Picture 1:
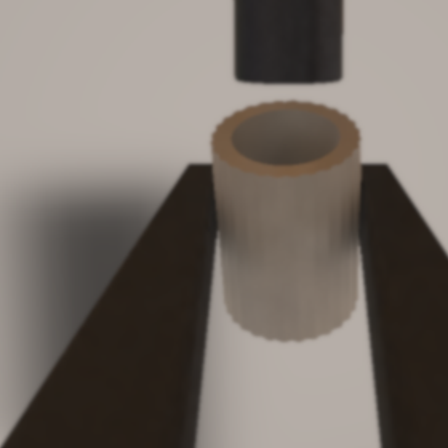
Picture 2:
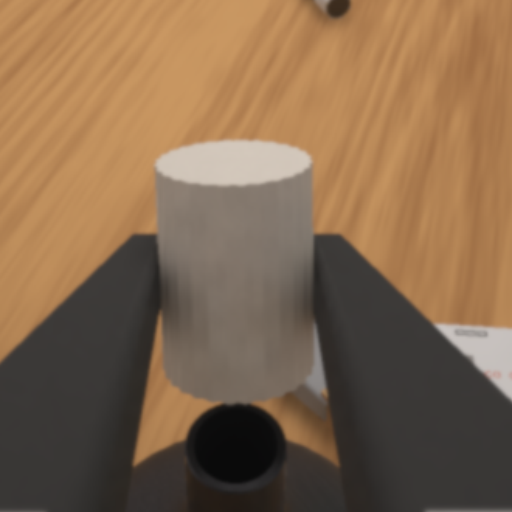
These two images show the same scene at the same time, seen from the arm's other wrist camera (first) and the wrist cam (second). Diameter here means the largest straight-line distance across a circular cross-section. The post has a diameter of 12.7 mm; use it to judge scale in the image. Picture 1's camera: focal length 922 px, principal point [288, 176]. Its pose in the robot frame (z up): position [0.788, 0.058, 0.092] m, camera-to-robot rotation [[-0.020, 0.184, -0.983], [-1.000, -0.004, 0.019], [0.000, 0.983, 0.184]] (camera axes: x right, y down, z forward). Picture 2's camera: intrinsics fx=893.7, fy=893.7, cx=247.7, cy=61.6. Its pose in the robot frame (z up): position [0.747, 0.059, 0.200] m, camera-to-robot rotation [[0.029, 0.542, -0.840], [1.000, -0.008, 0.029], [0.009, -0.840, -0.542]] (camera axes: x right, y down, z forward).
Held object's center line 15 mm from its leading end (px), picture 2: [235, 248]
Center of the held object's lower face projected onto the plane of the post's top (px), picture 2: [238, 400]
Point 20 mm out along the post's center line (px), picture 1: [288, 246]
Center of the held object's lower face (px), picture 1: [285, 136]

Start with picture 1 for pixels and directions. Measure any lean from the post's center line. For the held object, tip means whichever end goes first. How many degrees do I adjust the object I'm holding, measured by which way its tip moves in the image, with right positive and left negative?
1.6°

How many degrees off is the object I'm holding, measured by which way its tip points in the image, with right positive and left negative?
-1.6°
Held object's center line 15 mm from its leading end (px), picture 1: [288, 232]
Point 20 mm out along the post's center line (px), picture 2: [236, 334]
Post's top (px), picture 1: [288, 80]
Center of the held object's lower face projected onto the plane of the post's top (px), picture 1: [285, 76]
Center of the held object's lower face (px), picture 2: [238, 362]
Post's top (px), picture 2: [235, 444]

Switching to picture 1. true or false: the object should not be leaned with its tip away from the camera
false
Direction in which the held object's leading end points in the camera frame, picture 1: [-0.03, -0.84, -0.55]

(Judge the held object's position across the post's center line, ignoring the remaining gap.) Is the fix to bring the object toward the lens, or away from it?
Toward the lens, 6 mm.

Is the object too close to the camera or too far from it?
Too far
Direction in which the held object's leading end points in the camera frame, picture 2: [0.02, 0.98, 0.18]
